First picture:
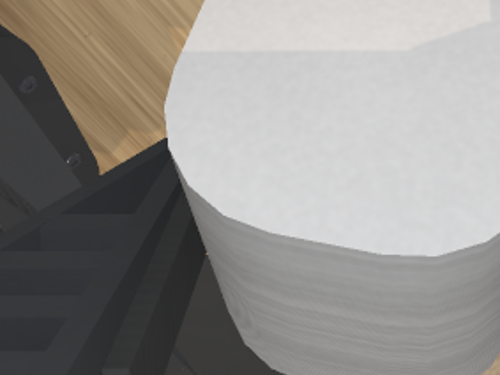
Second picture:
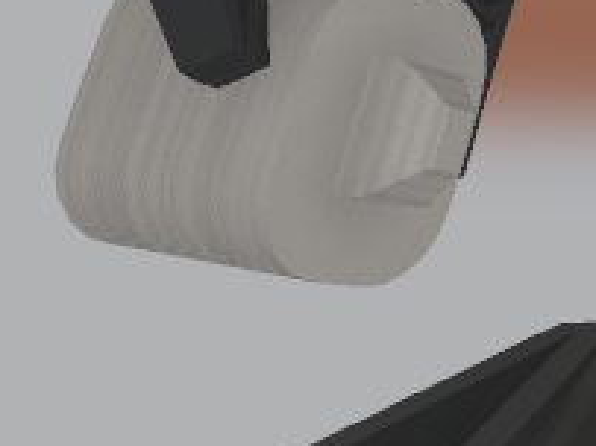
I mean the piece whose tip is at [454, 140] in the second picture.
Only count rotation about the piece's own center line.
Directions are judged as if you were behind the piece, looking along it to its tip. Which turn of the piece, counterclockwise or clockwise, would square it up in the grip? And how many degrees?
Counterclockwise, 11°
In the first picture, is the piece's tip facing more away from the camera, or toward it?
Away
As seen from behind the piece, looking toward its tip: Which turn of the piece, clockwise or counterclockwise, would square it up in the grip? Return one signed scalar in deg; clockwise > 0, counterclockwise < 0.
-11
